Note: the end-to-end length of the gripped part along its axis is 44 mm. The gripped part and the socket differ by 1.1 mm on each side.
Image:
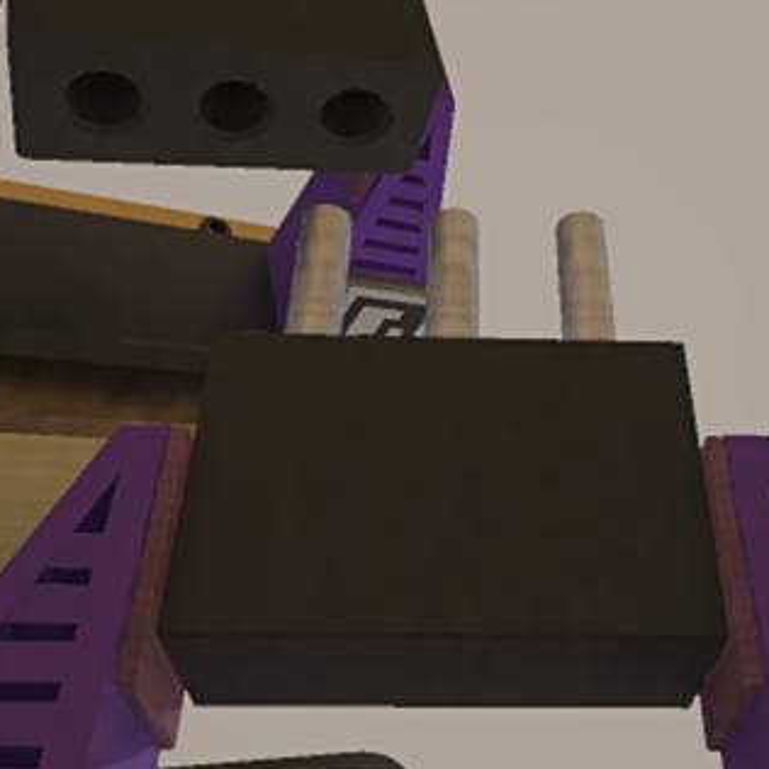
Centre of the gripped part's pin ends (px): [454, 225]
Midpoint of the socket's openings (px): [234, 111]
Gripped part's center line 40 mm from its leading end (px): [446, 621]
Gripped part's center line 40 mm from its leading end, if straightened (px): [565, 631]
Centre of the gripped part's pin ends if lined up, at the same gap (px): [254, 242]
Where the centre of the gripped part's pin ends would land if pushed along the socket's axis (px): [420, 102]

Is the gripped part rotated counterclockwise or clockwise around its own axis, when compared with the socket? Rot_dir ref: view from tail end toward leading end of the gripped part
Counterclockwise

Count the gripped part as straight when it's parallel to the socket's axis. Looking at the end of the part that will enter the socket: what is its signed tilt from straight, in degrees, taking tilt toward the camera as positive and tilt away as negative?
-8°

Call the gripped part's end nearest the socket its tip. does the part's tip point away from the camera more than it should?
yes

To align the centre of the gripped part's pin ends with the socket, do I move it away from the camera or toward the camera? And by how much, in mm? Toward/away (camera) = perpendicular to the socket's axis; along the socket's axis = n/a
Toward, 3.2 mm

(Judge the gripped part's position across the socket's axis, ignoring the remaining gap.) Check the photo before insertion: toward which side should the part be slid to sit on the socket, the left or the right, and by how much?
The left, 18.3 mm

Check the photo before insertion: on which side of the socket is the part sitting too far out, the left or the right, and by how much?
The right, 18.3 mm

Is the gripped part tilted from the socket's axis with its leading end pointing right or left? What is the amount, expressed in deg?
Right, 13 degrees

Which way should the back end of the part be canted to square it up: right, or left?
It should be canted right.
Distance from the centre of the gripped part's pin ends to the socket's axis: 18.6 mm
